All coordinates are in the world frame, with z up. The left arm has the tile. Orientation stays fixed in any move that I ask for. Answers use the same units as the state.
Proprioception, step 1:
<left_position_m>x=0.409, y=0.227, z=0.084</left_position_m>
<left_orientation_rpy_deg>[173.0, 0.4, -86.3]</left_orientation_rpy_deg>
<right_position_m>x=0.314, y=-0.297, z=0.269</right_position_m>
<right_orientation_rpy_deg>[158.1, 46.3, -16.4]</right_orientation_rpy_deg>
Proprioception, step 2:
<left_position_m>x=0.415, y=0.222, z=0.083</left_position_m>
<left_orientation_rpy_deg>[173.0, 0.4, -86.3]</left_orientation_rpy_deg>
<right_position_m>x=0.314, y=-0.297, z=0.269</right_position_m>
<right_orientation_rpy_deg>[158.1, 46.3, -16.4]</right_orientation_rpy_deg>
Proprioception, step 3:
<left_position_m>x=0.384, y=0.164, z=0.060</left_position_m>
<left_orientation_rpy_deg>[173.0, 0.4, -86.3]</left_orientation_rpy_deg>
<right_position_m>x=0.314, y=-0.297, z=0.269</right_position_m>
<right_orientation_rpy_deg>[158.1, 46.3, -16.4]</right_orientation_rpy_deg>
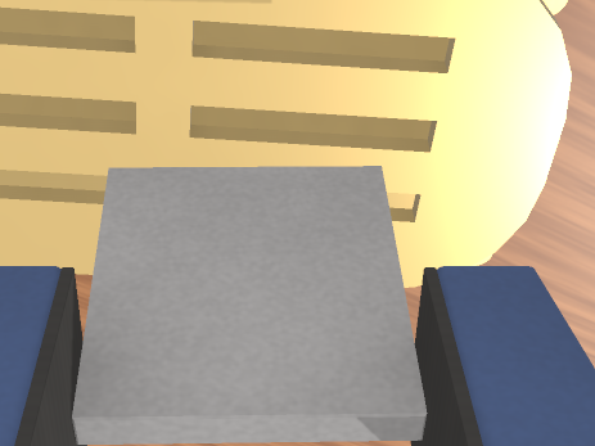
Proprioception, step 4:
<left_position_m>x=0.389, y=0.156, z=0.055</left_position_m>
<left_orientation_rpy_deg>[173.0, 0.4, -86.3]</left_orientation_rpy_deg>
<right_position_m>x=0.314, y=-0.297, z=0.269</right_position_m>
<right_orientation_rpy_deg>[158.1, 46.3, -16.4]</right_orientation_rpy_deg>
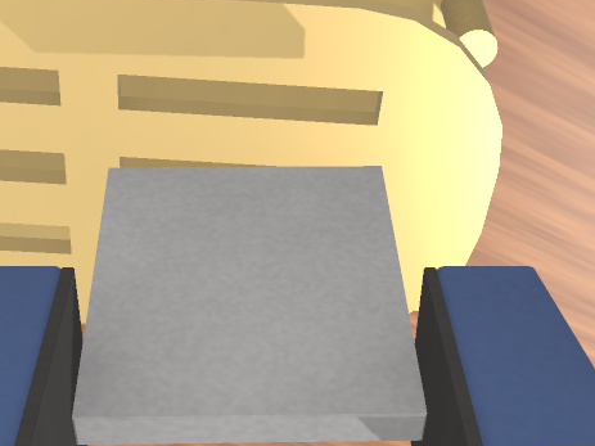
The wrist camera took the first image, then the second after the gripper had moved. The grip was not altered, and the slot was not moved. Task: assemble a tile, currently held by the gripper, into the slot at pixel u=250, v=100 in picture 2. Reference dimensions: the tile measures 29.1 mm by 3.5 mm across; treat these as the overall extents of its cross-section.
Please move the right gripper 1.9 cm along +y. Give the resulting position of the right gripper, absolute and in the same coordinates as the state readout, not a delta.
x=0.314, y=-0.278, z=0.269
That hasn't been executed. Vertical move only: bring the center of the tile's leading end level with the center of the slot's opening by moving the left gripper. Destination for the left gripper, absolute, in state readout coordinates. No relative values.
x=0.389, y=0.156, z=0.043
